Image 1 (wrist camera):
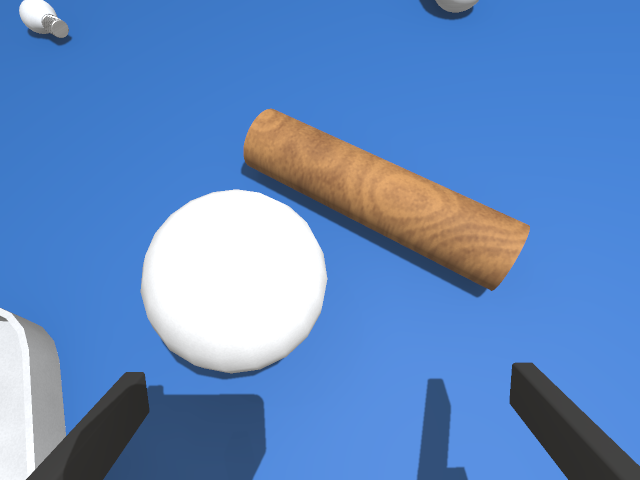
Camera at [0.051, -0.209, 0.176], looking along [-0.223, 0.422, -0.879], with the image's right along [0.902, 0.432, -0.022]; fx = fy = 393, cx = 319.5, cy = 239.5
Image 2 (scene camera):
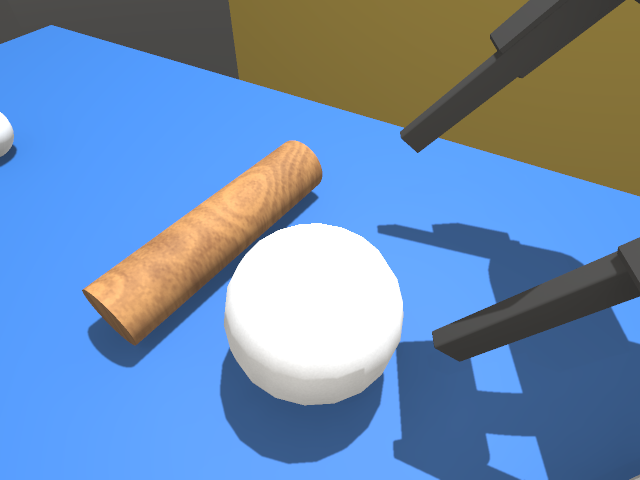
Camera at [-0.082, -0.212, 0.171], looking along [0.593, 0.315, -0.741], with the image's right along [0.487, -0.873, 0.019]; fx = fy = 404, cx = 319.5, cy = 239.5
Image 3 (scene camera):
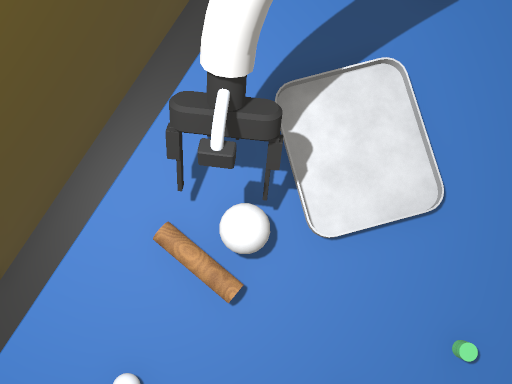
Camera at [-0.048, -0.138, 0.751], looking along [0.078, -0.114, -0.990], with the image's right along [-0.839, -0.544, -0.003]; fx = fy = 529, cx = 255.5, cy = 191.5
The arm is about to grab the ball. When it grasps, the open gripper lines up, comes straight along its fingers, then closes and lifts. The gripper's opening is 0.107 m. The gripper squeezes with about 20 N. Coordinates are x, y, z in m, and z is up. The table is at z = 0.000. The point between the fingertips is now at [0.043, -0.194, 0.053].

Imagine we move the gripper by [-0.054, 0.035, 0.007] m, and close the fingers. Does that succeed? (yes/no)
no

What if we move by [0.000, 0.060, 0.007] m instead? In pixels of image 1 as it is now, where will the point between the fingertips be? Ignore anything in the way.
[401, 218]
